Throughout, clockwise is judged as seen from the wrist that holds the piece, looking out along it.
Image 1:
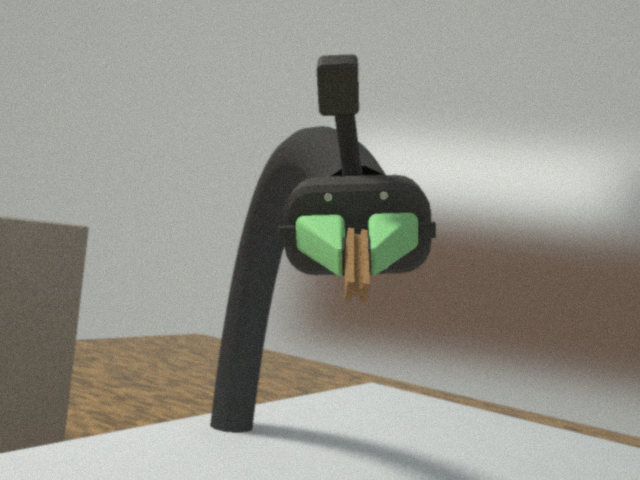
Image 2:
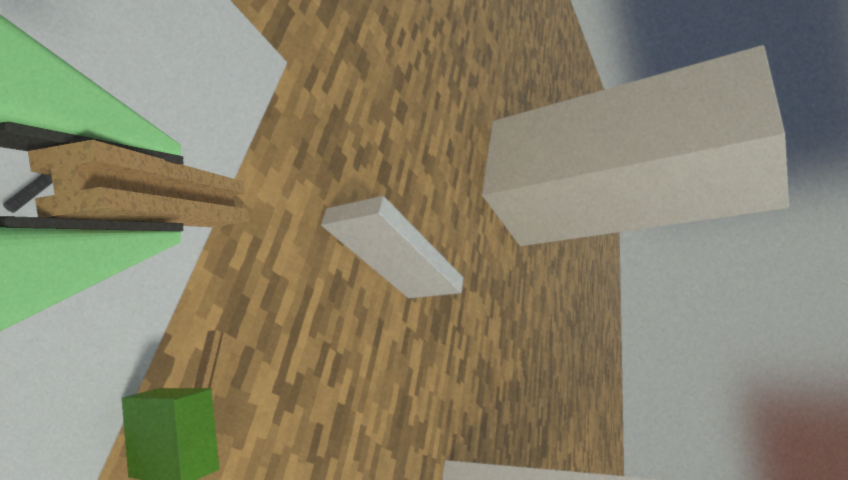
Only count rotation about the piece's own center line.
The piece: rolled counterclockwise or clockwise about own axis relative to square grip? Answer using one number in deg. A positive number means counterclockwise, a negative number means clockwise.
9

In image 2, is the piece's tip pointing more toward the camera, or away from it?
away
